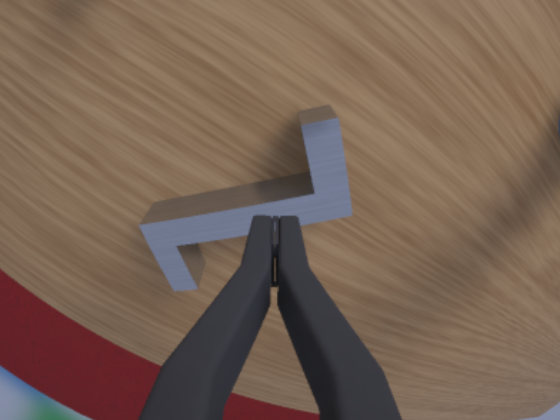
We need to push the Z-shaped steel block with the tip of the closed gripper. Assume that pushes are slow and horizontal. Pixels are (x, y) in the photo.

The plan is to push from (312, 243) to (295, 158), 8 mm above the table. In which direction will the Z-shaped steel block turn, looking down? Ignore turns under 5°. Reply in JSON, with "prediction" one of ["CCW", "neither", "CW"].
{"prediction": "CCW"}
